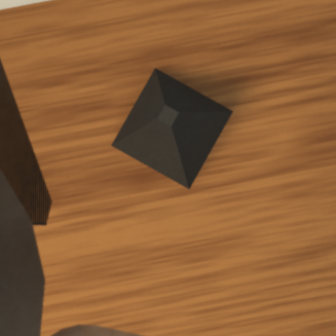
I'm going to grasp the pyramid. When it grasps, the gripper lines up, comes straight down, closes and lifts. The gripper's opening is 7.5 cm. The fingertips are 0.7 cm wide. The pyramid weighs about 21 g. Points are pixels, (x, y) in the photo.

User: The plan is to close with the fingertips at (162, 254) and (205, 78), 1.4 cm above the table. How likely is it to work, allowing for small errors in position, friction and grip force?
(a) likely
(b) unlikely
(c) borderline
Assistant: c
